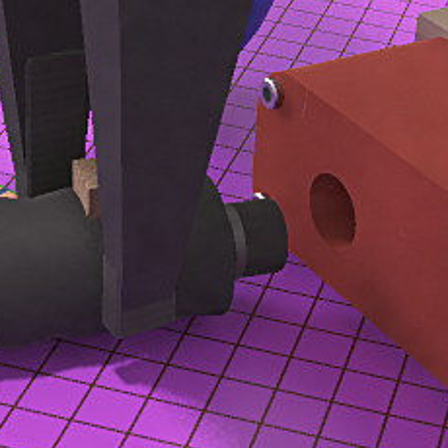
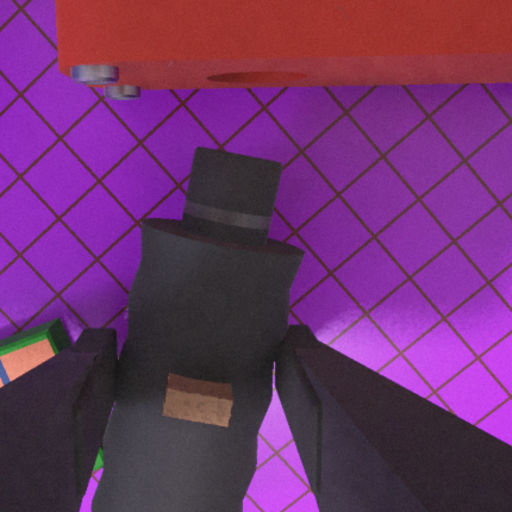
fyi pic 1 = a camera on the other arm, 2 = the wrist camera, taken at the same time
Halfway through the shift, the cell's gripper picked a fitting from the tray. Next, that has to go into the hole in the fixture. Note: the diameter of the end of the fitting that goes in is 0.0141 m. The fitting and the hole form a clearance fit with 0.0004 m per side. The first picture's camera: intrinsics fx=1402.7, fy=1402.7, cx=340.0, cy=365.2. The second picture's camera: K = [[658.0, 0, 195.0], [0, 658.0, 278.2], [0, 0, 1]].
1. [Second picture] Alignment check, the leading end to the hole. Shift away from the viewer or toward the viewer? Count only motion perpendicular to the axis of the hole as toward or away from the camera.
Toward

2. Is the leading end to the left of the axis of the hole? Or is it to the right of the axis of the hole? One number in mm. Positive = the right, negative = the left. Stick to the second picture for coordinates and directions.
-2.6

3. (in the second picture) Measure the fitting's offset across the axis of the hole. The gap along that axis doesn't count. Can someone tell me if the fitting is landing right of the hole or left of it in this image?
It's landing left of it.

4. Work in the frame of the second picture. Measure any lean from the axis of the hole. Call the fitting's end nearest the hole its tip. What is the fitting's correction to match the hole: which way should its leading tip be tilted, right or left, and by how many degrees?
Left, 12 degrees

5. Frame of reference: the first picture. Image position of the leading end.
[274, 234]

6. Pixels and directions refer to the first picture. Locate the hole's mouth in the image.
[332, 211]

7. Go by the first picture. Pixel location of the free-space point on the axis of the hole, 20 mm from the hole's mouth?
[243, 237]

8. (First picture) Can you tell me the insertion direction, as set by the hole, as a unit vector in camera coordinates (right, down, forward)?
[0.80, -0.29, 0.52]

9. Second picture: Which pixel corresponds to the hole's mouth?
[256, 77]

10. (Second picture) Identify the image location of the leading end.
[239, 154]

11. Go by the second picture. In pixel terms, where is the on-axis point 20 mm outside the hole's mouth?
[256, 211]

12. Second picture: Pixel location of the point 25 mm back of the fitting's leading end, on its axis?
[208, 306]

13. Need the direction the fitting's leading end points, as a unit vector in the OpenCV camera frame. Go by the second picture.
[0.19, -0.96, -0.19]

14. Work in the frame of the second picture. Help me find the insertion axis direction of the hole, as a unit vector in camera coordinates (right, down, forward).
[-0.02, -0.98, -0.19]

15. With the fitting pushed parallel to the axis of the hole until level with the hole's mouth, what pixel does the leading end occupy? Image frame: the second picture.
[239, 80]

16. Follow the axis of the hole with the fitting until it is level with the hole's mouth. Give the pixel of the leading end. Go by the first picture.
[323, 220]

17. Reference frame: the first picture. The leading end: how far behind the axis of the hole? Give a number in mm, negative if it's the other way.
4.0

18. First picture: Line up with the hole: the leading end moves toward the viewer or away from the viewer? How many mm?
4.0 mm toward
